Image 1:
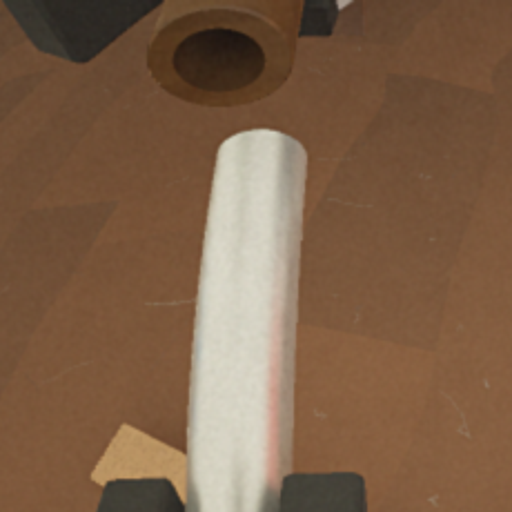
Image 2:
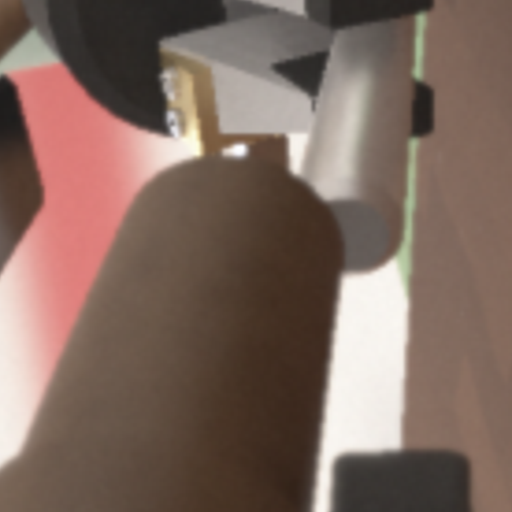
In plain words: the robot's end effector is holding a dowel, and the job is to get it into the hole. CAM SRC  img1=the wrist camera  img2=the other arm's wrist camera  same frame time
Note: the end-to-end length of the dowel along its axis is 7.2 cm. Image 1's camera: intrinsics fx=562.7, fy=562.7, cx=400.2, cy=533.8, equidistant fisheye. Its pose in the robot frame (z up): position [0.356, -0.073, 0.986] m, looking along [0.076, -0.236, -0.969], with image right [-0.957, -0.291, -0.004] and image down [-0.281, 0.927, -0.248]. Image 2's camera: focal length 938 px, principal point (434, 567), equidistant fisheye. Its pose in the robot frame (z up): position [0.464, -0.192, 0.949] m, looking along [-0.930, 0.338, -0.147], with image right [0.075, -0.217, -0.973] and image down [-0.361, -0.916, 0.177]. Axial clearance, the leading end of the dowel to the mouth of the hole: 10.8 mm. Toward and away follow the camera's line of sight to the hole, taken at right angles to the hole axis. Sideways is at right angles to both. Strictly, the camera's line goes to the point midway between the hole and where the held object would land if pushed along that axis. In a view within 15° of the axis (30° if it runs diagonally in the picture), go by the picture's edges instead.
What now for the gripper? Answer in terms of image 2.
Move the dowel 10.0 mm left and 3.0 mm closer to the camera. Then slide it straight in.
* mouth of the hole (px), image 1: (218, 61)
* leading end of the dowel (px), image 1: (263, 150)
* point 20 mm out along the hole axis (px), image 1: (194, 168)
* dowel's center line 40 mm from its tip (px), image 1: (240, 432)
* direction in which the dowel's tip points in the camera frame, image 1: [-0.01, -1.00, 0.02]
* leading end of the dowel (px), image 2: (344, 236)
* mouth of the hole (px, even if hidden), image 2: (231, 251)
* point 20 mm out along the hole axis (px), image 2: (263, 150)
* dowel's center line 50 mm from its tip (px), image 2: (372, 59)
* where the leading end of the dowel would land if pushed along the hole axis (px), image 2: (335, 299)
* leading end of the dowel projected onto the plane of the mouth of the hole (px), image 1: (271, 97)
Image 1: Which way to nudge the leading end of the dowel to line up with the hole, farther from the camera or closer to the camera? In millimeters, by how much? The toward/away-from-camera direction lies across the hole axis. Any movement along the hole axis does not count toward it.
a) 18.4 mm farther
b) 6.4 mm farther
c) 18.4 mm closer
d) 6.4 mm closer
d
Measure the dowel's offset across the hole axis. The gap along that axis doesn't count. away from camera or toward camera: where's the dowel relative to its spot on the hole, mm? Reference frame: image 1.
away from camera, 6.4 mm
